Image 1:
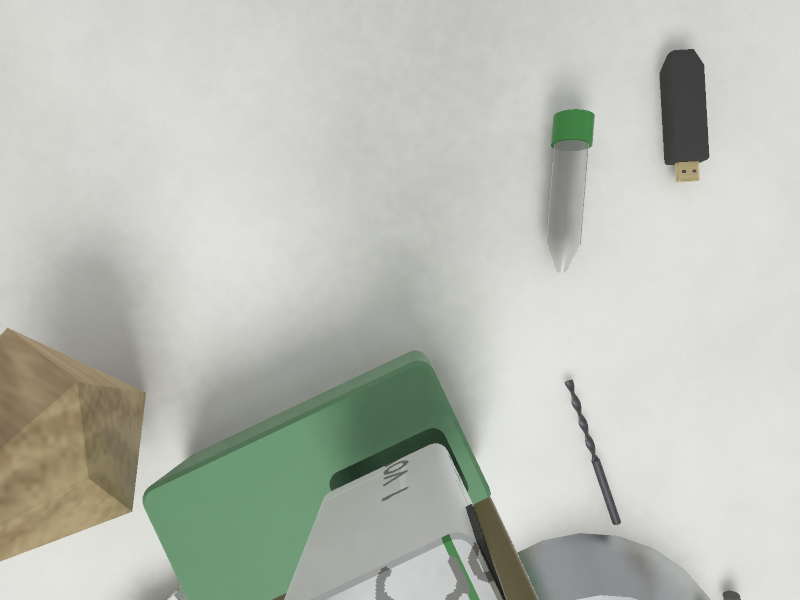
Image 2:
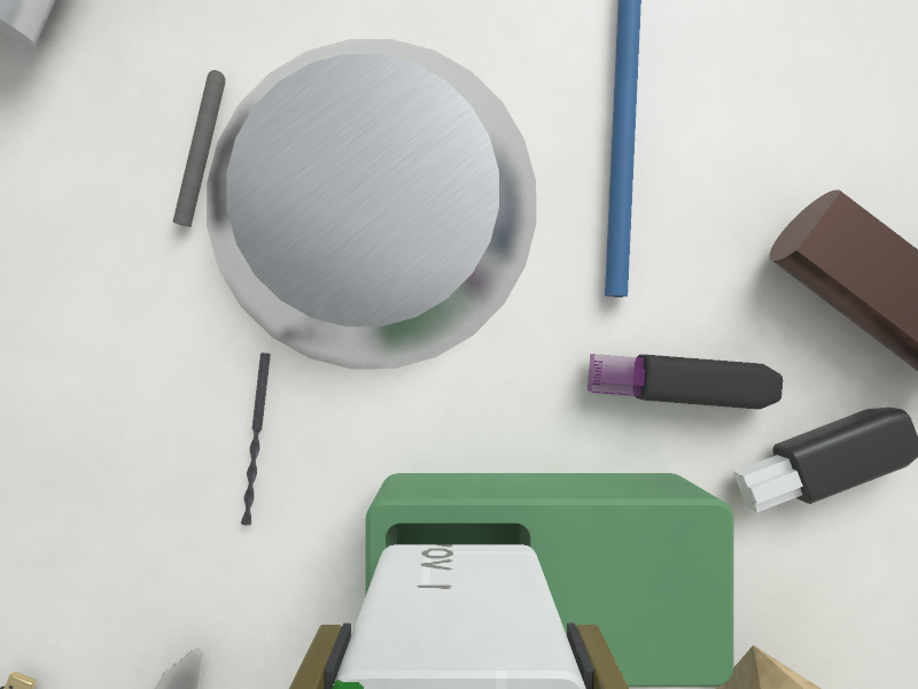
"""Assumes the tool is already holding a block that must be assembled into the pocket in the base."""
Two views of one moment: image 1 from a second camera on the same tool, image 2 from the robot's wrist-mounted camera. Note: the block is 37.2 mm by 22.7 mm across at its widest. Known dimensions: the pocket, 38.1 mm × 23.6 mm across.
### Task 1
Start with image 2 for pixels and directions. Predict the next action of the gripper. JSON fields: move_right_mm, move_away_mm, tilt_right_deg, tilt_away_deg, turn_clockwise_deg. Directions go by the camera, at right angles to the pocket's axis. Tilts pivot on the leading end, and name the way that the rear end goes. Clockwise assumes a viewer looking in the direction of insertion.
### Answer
{"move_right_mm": -0.2, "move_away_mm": -0.1, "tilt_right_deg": 0, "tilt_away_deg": 0, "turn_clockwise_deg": 0}
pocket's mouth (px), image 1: (398, 486)
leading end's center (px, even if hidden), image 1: (397, 505)
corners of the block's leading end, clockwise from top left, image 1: (322, 497), (440, 441), (473, 512), (355, 568)
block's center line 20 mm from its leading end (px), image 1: (397, 538)
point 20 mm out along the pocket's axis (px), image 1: (398, 513)
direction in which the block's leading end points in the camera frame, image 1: [0.00, 0.00, 1.00]
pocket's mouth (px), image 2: (458, 568)
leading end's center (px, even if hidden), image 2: (458, 591)
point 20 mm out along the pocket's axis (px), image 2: (457, 601)
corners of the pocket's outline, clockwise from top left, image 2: (385, 522), (530, 522), (530, 613), (385, 613)
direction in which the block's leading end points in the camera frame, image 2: [0.00, 0.00, 1.00]
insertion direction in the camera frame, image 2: [0.00, 0.00, 1.00]
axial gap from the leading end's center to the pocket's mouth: 14.4 mm
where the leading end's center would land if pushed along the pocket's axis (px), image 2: (458, 568)
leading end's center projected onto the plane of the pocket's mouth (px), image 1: (398, 485)
